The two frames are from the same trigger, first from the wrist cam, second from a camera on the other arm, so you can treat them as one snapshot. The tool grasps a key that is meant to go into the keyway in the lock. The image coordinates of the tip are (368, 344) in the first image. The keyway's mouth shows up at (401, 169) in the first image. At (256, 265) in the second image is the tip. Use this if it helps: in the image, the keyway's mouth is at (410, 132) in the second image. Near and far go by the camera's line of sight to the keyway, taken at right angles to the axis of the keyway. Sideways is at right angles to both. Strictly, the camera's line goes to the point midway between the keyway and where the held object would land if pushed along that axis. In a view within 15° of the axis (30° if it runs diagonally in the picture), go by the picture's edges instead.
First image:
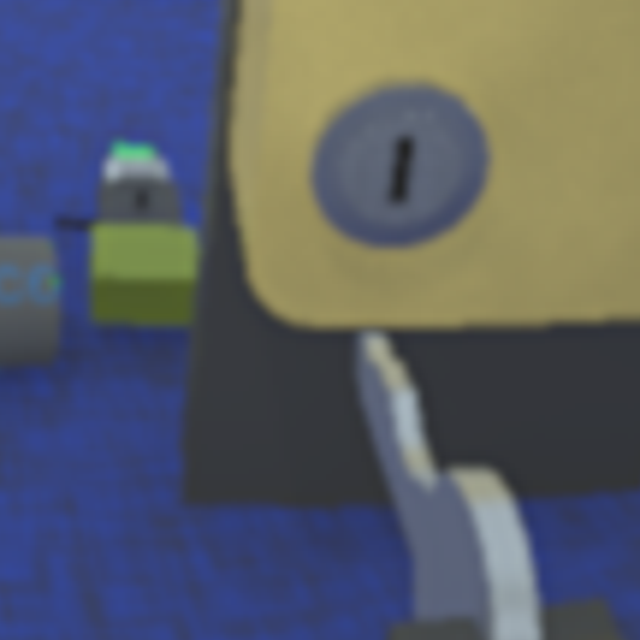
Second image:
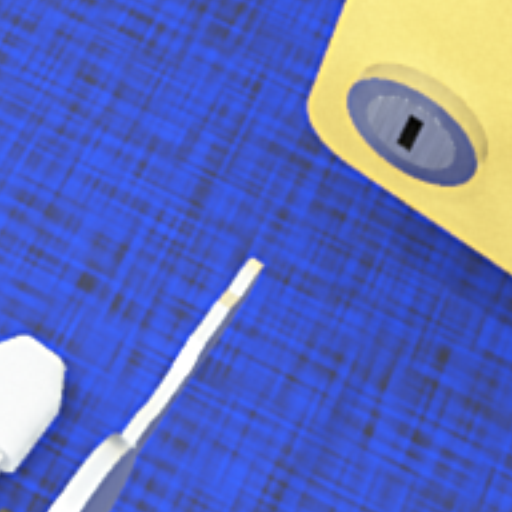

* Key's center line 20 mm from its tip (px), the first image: (406, 450)
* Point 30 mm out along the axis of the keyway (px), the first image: (454, 283)
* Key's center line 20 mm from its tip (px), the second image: (180, 372)
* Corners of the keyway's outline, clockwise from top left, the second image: (410, 113), (424, 122), (410, 152), (396, 142)
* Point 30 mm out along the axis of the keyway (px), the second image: (301, 282)
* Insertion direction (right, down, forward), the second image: [0.59, -0.63, 0.51]
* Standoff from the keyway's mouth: 27.8 mm
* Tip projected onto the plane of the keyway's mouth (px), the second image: (356, 132)
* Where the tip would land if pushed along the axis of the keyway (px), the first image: (333, 231)

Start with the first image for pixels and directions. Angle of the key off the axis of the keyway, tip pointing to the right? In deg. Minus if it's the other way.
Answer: -1

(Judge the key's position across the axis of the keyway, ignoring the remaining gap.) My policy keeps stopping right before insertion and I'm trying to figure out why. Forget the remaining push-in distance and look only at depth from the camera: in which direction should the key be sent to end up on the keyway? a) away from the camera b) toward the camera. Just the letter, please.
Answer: b

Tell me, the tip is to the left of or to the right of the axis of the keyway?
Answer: Left

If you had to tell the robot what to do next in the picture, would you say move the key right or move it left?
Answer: I'd say move it right.

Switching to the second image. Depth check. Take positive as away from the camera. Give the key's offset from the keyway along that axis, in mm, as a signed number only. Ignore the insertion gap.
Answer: +9.2

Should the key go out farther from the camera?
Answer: No
